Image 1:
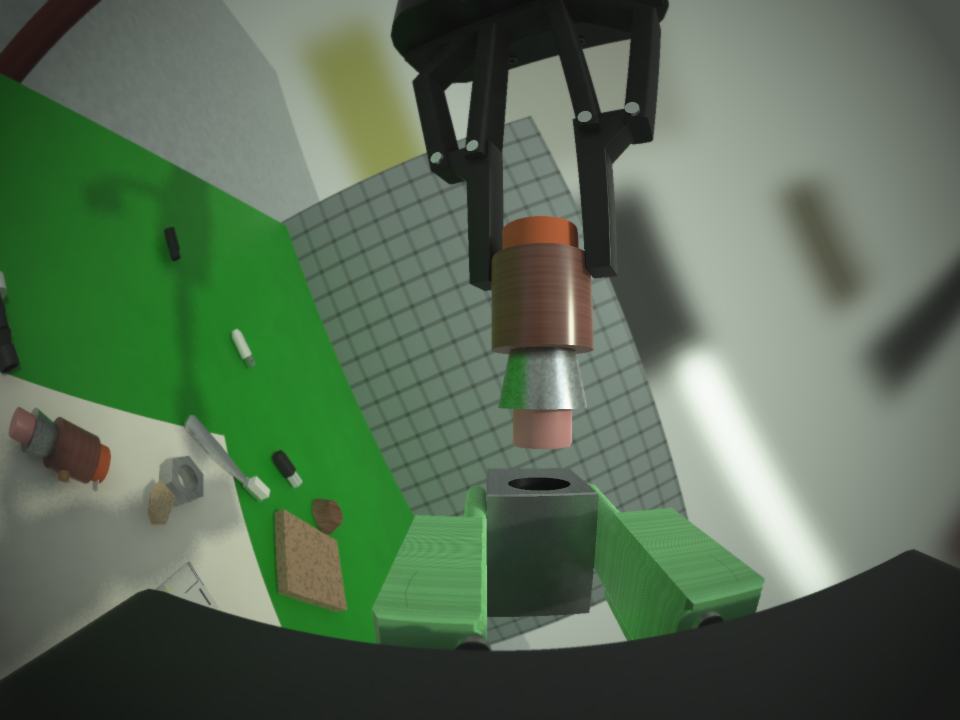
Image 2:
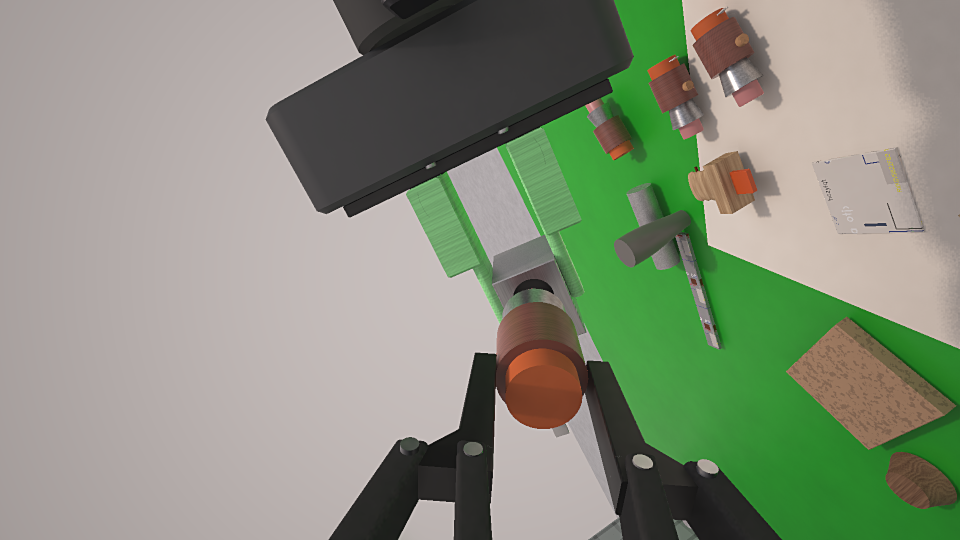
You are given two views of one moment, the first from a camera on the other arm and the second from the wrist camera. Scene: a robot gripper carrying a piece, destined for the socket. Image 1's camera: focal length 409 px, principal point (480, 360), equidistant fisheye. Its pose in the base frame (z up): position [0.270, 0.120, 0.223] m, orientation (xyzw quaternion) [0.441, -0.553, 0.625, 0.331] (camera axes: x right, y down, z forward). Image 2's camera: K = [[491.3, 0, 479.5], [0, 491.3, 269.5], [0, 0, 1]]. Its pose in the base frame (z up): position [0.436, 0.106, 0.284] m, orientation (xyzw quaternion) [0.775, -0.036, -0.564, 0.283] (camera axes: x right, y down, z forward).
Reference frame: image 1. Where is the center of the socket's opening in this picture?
(539, 483)
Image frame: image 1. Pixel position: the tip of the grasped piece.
(542, 445)
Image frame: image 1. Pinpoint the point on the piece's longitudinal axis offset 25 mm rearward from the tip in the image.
(542, 358)
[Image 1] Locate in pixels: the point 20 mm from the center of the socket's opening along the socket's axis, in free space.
(540, 416)
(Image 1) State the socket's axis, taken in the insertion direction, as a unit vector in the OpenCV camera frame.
[-0.01, 1.00, -0.09]
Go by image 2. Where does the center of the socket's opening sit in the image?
(533, 297)
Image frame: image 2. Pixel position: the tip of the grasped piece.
(532, 306)
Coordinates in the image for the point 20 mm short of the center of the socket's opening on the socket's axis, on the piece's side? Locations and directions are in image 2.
(536, 318)
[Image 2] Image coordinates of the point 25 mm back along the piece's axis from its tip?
(536, 334)
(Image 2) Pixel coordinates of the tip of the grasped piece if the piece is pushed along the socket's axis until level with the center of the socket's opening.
(531, 294)
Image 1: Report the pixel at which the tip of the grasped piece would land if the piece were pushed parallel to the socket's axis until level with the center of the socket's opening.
(541, 484)
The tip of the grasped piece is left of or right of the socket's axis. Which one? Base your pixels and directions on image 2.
Left
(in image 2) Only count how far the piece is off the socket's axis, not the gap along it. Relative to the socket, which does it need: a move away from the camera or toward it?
away
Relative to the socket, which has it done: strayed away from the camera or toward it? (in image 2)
toward
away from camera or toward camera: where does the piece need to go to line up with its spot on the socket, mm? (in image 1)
away from camera, 1.7 mm
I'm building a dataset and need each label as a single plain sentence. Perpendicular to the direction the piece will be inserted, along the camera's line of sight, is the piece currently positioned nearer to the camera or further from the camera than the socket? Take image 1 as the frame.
It is positioned nearer to the camera.
